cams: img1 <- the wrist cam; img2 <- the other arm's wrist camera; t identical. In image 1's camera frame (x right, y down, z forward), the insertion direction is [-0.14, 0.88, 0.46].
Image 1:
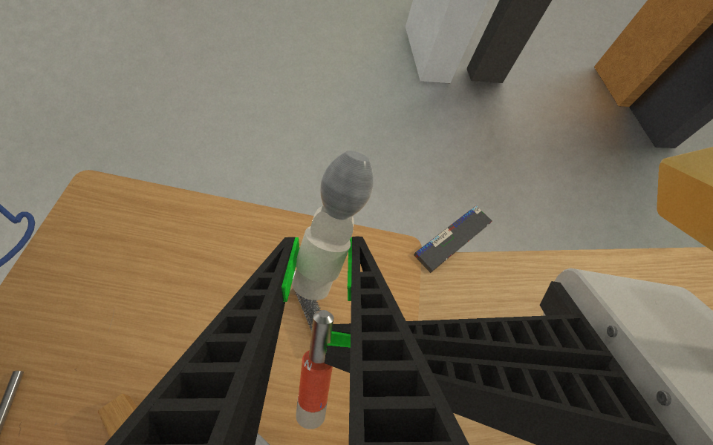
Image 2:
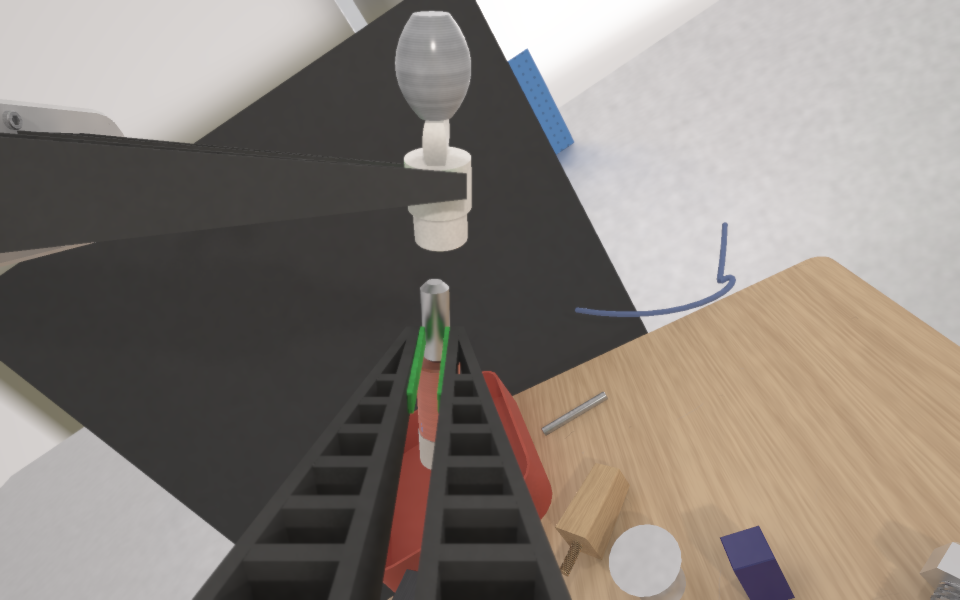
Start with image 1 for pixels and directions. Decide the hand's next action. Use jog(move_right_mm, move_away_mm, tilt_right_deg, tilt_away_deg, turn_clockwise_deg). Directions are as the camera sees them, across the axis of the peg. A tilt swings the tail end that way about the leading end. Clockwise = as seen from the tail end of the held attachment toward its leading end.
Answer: jog(6.4, -2.1, -11, 0, 0)
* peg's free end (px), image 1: [324, 313]
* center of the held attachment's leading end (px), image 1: [310, 287]
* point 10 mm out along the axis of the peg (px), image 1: [326, 293]
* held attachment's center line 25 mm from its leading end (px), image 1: [329, 233]
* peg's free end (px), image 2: [434, 281]
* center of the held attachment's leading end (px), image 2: [441, 238]
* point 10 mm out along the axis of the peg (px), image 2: [432, 246]
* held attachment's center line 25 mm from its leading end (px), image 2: [437, 149]
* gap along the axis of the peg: 10.1 mm
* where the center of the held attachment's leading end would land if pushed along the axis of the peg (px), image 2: [442, 273]
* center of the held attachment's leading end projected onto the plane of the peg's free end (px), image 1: [308, 308]
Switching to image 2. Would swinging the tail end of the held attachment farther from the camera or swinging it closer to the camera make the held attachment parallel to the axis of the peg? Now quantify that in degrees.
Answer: 10.8° farther
